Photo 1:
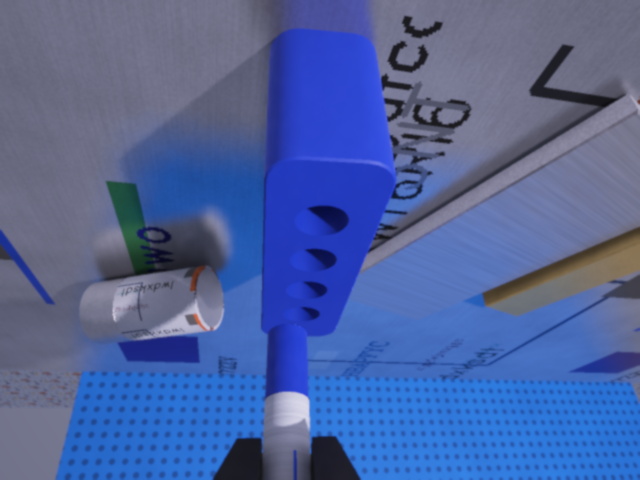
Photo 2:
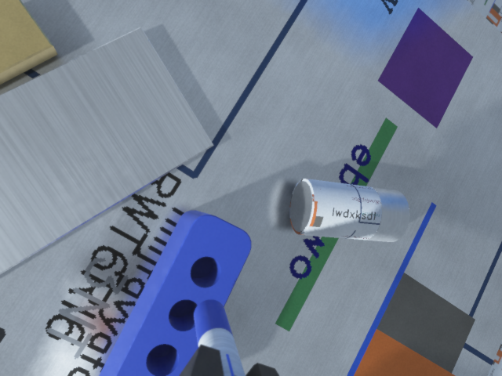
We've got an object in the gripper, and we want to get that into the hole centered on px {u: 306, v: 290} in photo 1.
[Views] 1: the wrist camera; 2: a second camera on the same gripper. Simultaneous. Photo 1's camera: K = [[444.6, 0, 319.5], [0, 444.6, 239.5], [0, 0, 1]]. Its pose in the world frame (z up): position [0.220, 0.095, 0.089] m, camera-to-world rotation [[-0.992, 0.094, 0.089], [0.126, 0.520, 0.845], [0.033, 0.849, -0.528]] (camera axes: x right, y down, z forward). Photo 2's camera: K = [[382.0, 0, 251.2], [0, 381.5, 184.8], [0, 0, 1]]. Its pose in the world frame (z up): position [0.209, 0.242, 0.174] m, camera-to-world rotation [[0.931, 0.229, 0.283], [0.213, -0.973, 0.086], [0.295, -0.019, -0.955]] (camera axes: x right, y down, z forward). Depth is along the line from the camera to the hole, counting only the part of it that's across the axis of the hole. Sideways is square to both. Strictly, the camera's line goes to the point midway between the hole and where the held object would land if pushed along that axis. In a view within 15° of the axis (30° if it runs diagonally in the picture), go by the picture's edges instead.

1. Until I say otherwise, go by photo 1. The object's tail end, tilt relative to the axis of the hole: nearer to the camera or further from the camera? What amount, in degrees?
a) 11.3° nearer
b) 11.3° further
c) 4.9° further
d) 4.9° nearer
a
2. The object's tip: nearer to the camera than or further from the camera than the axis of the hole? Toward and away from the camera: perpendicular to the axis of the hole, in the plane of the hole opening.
further
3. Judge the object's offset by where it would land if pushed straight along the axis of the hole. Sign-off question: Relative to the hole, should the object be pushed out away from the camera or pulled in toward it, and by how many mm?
In toward the camera, 5 mm
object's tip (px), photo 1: (287, 333)
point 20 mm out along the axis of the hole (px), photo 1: (308, 364)
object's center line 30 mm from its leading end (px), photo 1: (286, 451)
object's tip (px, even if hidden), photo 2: (209, 313)
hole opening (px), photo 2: (184, 315)
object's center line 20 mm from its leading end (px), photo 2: (217, 347)
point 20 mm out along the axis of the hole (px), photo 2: (193, 335)
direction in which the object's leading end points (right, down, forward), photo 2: [-0.22, -0.16, 0.96]
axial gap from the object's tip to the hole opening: 10 mm
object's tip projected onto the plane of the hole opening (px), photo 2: (204, 305)
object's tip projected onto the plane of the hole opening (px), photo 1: (287, 299)
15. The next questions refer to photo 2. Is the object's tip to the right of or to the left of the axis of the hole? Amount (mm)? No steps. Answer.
right, 8 mm
